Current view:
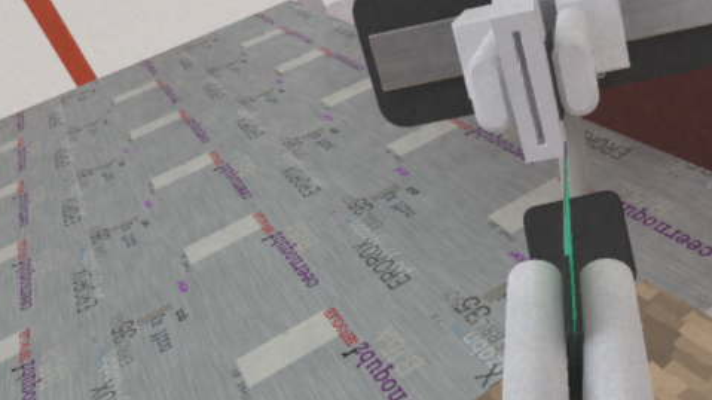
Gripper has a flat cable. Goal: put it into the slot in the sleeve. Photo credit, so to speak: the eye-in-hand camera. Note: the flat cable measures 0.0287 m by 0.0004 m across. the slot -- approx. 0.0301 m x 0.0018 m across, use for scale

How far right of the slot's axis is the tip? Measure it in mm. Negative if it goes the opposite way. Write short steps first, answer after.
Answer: Tip at [564, 188], slot at [529, 91]
Gap along the axis ≈ 25.4 mm
Pushed straight in, it lands at [560, 134]
Its miss has a component of 30.0 px right
Scale that way ≈ 4.12 px/mm
Offset = 30.0 / 4.12 = 7.3 mm
Answer: 7.3
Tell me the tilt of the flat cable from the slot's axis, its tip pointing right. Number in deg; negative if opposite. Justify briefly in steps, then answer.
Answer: Tip at [564, 188]
50 mm back along its center line: [572, 356]
If it were straight, that would be at [574, 347]
The difference has a component of 1.9 px left
At about 6.02 px/mm, that's 1.9 / 6.02 = 0.3 mm
Its rear end leans asin(0.3 / 50) = 0° that way
Answer: 0
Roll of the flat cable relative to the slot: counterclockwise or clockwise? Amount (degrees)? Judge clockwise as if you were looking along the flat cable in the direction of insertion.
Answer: Clockwise, 11 degrees
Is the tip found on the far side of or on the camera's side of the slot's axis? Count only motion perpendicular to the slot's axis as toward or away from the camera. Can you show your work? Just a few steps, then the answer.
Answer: Tip at [564, 188], slot at [529, 91]
Gap along the axis ≈ 25.4 mm
Pushed straight in, it lands at [560, 134]
Its miss has a component of 44.2 px away from the camera
Scale that way ≈ 3.72 px/mm
Offset = 44.2 / 3.72 = 11.9 mm
Answer: Far side
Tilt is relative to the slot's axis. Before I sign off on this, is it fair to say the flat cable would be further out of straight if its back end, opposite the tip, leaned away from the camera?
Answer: Yes
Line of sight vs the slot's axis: 25 degrees
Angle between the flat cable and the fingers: 2 degrees
